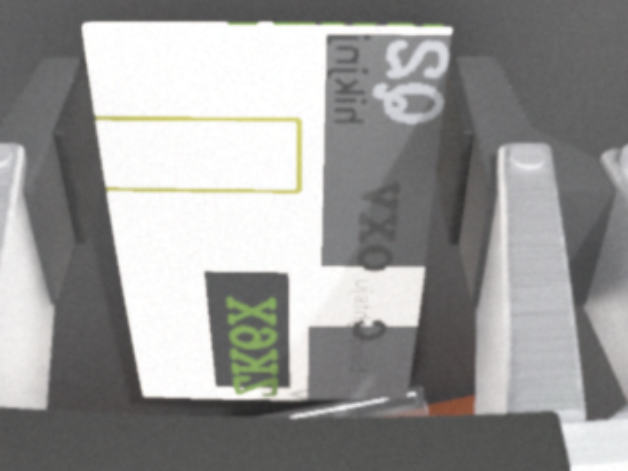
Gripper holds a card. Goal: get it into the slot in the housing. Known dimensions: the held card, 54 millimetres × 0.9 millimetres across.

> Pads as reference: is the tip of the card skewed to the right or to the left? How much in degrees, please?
0°
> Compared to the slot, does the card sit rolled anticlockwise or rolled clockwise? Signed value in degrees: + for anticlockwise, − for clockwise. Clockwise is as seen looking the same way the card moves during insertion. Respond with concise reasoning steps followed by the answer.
Across its tip, its midline runs from (150, 394) to (400, 397)
Matched to the slot, that would run from (150, 398) to (399, 393)
So it's rolled about 2° clockwise
=> -2
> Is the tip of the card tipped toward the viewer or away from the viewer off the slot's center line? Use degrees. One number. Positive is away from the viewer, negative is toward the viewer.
7
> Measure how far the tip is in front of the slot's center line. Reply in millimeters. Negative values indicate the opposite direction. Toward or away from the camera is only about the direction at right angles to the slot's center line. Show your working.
Tip at (275, 397), slot at (285, 422)
Gap along the axis ≈ 8.4 mm
Pushed straight in, it lands at (285, 422)
Its miss has a component of 0.1 px toward the viewer
Scale that way ≈ 3.5 px/mm
Offset = 0.1 / 3.5 = 0.0 mm
=> 0.0
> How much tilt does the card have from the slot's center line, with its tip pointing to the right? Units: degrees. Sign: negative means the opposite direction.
-12
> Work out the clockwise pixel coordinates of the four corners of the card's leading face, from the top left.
(151, 392), (400, 395), (400, 399), (150, 396)
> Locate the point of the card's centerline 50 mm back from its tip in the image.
(269, 213)
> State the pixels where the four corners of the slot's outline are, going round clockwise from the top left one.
(161, 437), (414, 393), (416, 402), (160, 446)
